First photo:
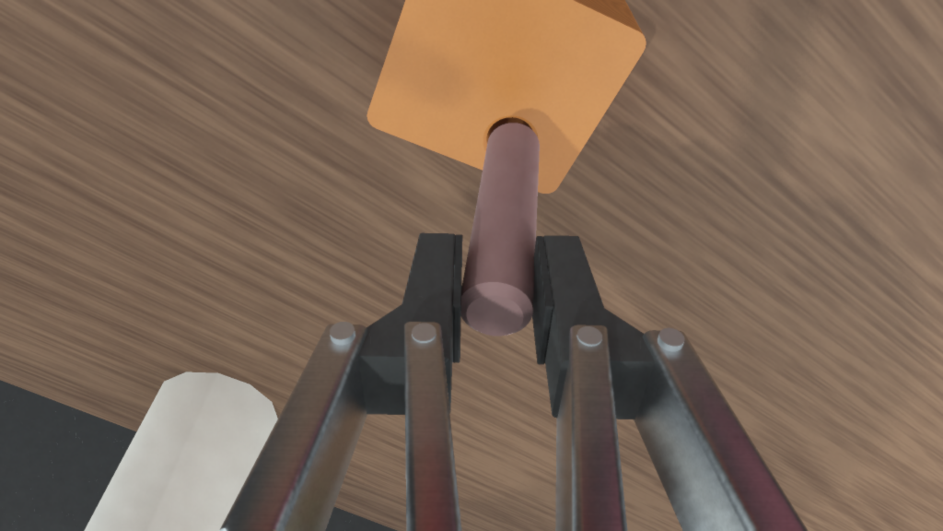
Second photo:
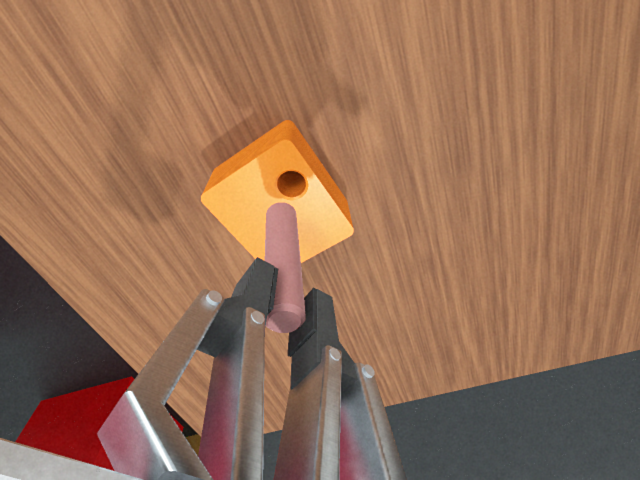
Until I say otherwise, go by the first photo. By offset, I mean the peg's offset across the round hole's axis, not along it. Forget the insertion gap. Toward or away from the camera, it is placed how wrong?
Too much toward the camera
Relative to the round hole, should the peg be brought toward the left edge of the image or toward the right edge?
It should be brought toward the left edge.
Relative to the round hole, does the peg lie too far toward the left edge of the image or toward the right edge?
It lies too far toward the right edge.
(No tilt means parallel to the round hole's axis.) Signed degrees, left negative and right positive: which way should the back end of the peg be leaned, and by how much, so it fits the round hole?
+4.1°
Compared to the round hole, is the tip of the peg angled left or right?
Right.
